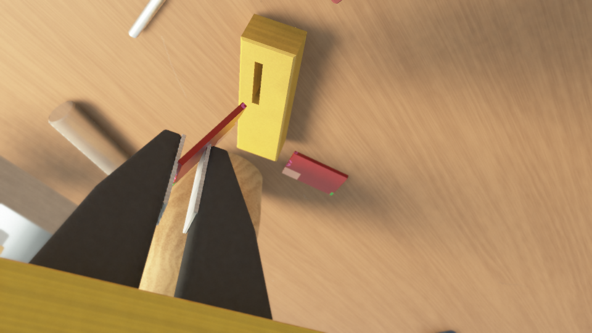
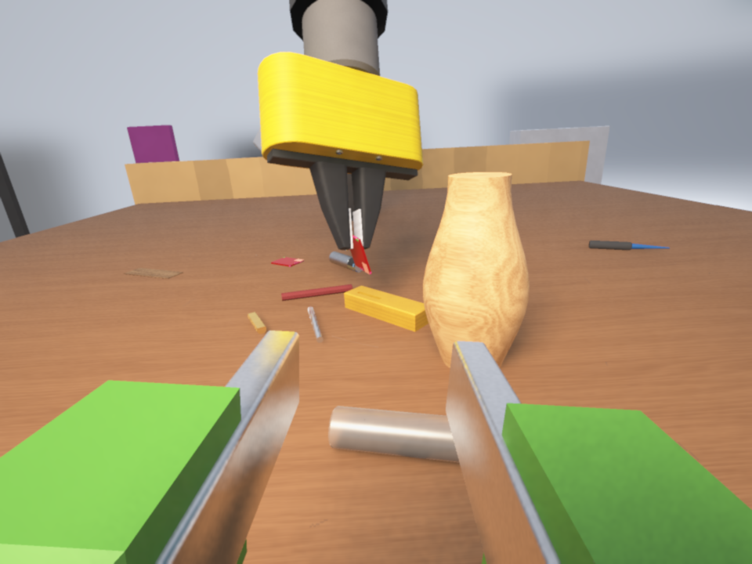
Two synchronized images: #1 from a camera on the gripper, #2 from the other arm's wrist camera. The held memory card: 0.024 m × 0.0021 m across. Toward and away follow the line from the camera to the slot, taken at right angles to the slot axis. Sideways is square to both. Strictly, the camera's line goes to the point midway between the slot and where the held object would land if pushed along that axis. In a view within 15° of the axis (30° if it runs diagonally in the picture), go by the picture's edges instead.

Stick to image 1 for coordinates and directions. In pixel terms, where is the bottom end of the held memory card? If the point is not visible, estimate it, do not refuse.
(236,118)

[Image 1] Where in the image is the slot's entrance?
(256,84)

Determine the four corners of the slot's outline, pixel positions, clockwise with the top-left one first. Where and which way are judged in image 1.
(254,61), (262,64), (258,105), (251,102)

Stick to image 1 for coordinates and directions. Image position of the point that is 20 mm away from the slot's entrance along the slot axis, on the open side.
(238,121)

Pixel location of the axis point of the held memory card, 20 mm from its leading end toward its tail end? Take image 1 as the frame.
(199,152)

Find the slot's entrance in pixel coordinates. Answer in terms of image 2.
(369,295)

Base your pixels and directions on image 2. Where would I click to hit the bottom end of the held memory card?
(363,269)

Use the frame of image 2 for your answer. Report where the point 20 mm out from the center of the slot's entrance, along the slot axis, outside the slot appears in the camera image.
(367,272)

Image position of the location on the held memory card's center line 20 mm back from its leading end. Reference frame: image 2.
(356,248)

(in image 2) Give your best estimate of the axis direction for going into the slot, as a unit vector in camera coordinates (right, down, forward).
[0.05, 0.94, 0.35]

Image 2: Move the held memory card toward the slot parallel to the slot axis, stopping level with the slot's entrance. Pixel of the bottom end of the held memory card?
(365,294)

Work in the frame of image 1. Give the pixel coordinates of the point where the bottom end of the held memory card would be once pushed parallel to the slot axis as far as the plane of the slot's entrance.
(257,76)

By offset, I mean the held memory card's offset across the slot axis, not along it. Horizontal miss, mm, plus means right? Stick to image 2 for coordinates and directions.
-3 mm

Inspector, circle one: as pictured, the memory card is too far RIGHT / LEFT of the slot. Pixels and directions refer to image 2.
Left

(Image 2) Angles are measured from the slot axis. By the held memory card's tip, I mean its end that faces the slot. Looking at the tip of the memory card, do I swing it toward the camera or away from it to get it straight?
Toward

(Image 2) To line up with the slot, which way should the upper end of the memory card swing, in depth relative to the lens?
Away from the lens

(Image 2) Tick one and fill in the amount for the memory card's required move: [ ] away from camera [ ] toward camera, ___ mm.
Toward camera, 3 mm

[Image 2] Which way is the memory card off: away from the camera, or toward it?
away

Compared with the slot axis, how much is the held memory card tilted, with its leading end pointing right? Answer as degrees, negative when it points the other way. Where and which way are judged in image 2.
13

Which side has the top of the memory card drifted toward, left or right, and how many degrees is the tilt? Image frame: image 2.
Left, 13°

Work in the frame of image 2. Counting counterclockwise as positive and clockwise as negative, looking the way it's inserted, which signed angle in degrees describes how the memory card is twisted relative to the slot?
-18°

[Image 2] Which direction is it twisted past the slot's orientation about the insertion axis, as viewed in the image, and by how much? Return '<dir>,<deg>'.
clockwise,18

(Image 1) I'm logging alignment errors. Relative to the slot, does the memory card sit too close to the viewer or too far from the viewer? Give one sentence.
It sits too close to the viewer.

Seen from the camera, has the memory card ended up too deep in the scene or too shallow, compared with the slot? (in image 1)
Too shallow
